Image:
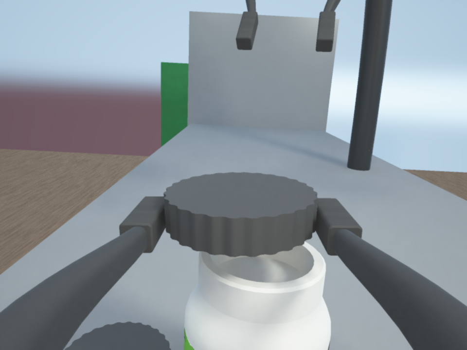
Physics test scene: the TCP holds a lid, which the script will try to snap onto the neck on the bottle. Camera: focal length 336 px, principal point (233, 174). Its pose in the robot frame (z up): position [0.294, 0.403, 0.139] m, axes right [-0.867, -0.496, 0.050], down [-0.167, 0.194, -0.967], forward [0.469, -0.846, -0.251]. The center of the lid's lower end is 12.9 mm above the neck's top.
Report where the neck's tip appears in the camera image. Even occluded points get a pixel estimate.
(261, 253)
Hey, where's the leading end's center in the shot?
(240, 221)
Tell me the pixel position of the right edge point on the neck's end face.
(322, 258)
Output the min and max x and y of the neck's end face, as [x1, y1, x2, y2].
[201, 229, 322, 288]
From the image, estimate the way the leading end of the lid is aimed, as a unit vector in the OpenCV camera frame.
[0.00, 0.97, 0.25]
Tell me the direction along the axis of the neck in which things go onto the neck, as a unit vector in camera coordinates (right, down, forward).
[-0.05, 0.97, 0.25]
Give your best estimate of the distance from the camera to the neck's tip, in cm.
12.8 cm
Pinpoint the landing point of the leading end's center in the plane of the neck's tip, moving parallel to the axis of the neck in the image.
(238, 254)
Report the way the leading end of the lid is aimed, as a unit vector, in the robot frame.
[-0.04, -0.02, -1.00]
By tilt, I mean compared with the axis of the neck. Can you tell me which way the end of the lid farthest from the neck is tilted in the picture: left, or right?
Left
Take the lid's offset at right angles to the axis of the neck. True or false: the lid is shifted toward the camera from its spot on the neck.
True
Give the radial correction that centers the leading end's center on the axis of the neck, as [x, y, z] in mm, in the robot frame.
[-7.1, -5.2, 0.0]
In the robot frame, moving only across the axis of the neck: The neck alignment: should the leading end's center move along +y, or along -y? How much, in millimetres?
5.2 mm -y
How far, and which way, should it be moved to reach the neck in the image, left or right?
8.6 mm right
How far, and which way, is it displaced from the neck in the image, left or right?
8.6 mm left
